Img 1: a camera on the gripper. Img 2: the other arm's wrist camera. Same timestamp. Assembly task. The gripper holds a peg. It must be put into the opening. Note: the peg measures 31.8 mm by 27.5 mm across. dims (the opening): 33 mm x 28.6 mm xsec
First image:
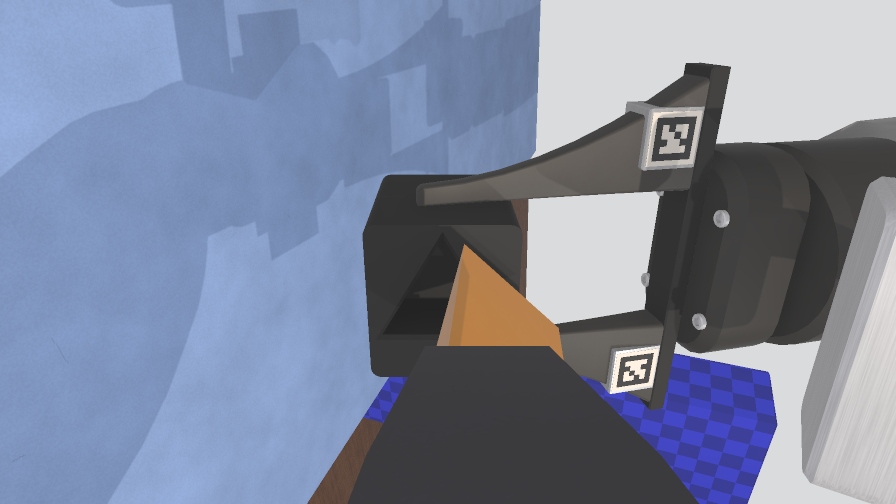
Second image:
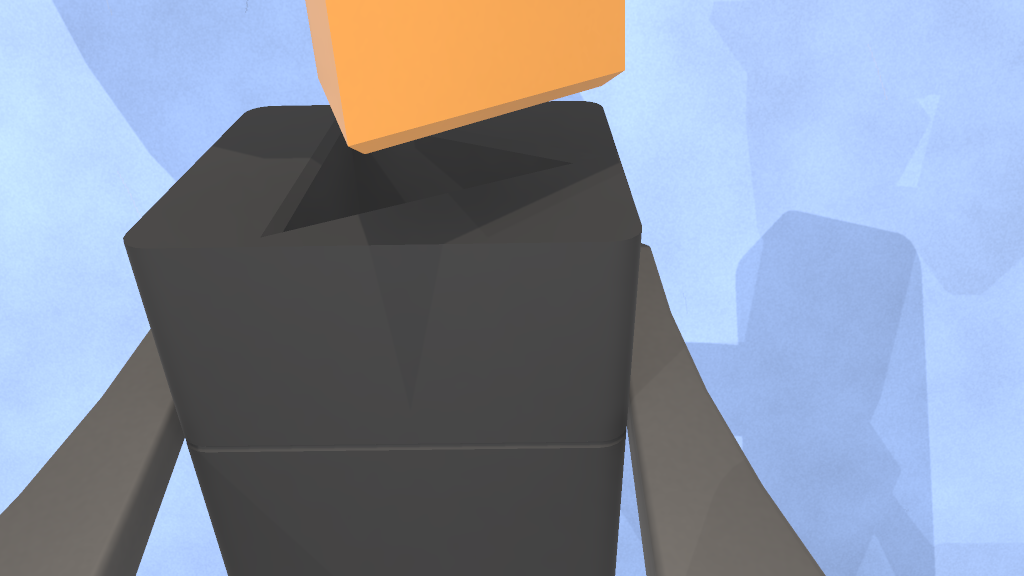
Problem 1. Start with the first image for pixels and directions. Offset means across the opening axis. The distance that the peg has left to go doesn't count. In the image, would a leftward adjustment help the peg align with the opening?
Yes
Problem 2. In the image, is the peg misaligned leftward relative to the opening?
No
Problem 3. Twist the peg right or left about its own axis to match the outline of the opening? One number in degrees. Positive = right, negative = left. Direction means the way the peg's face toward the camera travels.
17.1
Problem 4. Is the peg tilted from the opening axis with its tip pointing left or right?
right
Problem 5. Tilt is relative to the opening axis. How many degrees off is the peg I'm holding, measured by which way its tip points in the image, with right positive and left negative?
5.9°
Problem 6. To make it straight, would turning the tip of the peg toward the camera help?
No
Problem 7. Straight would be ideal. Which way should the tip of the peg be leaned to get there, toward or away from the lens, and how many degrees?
Away from the lens, 2.2°
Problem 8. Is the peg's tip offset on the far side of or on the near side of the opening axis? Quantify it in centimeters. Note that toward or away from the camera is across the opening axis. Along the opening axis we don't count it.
0.40 cm to the near side
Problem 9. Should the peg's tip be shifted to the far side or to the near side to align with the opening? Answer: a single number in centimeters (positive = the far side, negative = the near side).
0.40
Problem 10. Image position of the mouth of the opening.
(442,305)
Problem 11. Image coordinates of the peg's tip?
(485,307)
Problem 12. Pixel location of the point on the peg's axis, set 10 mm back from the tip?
(484,330)
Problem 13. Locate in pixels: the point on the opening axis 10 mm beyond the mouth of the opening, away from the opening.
(442,326)
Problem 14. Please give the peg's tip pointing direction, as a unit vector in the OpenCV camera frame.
[0.10, -0.44, 0.89]
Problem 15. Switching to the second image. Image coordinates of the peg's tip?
(436,106)
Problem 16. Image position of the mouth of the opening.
(406,159)
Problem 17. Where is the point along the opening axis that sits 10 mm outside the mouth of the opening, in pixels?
(397,65)
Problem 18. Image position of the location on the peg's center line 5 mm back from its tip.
(430,48)
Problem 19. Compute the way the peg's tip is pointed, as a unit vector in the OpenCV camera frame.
[0.06, 0.90, 0.42]
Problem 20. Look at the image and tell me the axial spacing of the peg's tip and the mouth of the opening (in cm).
0.90
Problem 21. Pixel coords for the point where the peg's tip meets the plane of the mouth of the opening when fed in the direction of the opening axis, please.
(442,198)
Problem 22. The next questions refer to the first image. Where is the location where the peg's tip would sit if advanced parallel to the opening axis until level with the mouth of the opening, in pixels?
(483,290)
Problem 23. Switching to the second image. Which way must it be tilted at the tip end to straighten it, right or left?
left
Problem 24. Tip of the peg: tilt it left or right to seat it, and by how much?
Left by 1.8°
